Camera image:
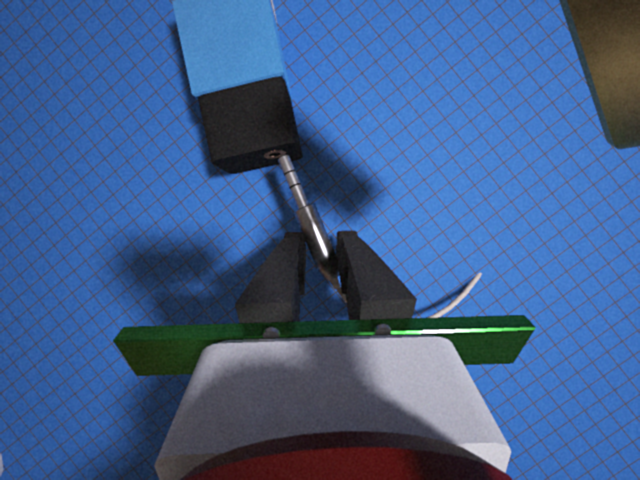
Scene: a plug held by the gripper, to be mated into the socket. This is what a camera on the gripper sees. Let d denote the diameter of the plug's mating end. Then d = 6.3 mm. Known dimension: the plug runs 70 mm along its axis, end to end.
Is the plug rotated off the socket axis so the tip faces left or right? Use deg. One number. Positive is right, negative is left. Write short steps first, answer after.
Tip at (282, 156)
50 mm back along its center line: (319, 243)
If it were straight, that would be at (302, 248)
The difference has a component of 17.5 px right
At about 1.87 px/mm, that's 17.5 / 1.87 = 9.4 mm
Its rear end leans asin(9.4 / 50) = 11° that way, so its tip points left
Answer: -11
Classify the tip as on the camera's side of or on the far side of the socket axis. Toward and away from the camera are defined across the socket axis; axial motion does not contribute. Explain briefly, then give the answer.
Tip at (282, 156), socket at (274, 154)
Gap along the axis ≈ 4.6 mm
Pushed straight in, it lands at (281, 148)
Its miss has a component of 5.0 px towards the camera
Scale that way ≈ 0.66 px/mm
Offset = 5.0 / 0.66 = 7.6 mm
Answer: camera's side
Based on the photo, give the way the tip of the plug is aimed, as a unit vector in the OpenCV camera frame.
[-0.38, -0.92, -0.01]
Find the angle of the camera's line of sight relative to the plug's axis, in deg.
70°
